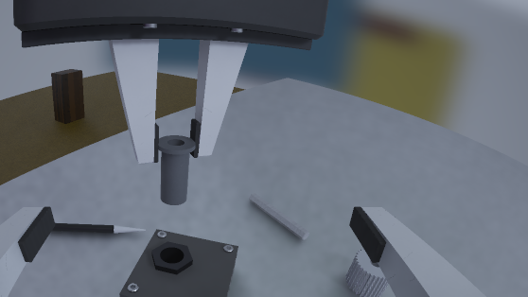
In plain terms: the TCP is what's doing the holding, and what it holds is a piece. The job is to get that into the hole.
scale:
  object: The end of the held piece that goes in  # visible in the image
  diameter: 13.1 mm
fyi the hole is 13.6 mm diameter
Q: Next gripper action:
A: It's lined up and straight, so guide it straight in.
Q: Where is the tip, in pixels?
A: (173, 198)
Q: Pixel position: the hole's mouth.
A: (171, 255)
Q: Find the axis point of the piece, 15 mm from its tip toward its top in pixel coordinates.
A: (174, 171)
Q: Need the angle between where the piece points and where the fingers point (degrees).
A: 0
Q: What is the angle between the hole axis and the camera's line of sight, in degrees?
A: 47
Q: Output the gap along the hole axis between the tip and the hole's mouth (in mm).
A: 37.9
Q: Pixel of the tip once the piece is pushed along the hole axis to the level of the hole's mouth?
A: (172, 254)
